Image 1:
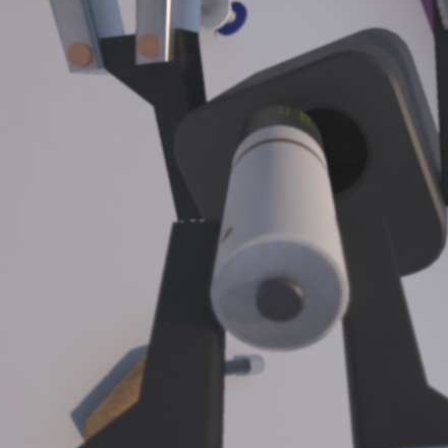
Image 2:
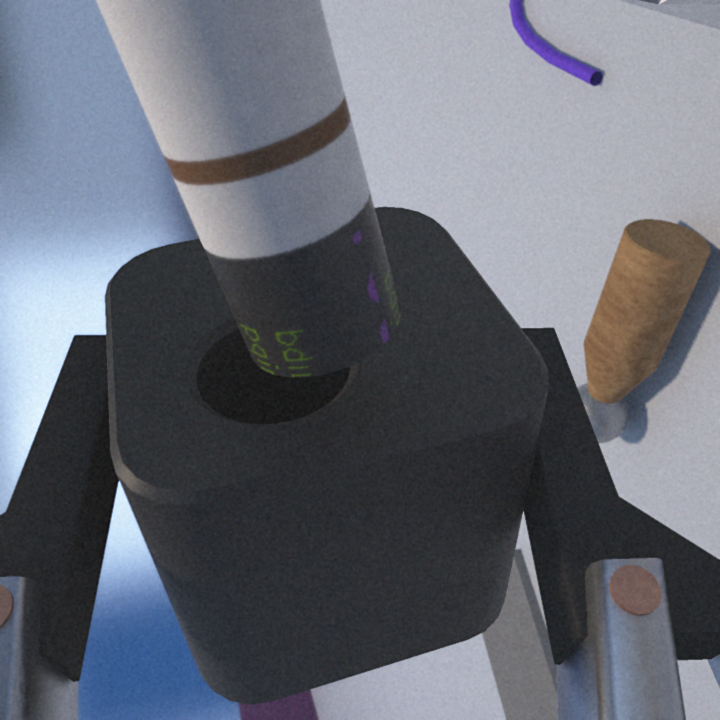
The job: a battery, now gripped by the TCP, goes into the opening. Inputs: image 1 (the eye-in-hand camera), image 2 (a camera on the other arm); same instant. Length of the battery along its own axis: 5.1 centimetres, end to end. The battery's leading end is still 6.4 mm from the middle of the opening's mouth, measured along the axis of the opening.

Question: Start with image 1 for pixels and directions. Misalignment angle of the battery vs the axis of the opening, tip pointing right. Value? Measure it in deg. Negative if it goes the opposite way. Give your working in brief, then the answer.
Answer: Tip at [279, 147]
50 mm back along its center line: [280, 297]
If it were straight, that would be at [170, 267]
The difference has a component of 104.1 px right
At about 9.37 px/mm, that's 104.1 / 9.37 = 11.1 mm
Its back end leans asin(11.1 / 50) = 13° that way, so its tip points left
So: -13

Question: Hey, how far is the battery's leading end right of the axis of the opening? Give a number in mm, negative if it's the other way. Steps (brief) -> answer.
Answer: Tip at [279, 147], opening at [322, 154]
Gap along the axis ≈ 6.4 mm
Pushed straight in, it lands at [287, 138]
Its miss has a component of 34.6 px left
Scale that way ≈ 5.62 px/mm
Offset = 34.6 / 5.62 = 6.2 mm
So: -6.2

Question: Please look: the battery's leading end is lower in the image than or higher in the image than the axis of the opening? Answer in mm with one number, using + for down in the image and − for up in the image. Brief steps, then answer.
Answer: Tip at [279, 147], opening at [322, 154]
Gap along the axis ≈ 6.4 mm
Pushed straight in, it lands at [287, 138]
Its miss has a component of 14.5 px up in the image
Scale that way ≈ 5.62 px/mm
Offset = 14.5 / 5.62 = 2.6 mm
So: -2.6

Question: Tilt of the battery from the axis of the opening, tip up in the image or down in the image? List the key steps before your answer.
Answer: Tip at [279, 147]
50 mm back along its center line: [280, 297]
If it were straight, that would be at [170, 267]
The difference has a component of 27.8 px down in the image
At about 8.78 px/mm, that's 27.8 / 8.78 = 3.2 mm
Its back end leans asin(3.2 / 50) = 4° that way, so its tip points up in the image
So: up
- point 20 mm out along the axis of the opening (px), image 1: [299, 188]
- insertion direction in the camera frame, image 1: [0.16, -0.40, 0.90]
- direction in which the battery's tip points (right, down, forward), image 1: [-0.06, -0.46, 0.89]
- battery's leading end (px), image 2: [325, 330]
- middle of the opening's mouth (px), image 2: [272, 360]
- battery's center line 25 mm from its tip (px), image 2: [227, 46]
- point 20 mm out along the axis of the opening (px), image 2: [244, 179]
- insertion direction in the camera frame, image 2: [0.03, 0.75, 0.67]
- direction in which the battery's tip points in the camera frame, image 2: [0.25, 0.78, 0.58]
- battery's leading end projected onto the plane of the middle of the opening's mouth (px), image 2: [329, 380]

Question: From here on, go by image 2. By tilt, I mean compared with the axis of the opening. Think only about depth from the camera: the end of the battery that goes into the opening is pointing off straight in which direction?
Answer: Toward the camera

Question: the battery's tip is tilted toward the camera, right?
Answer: yes
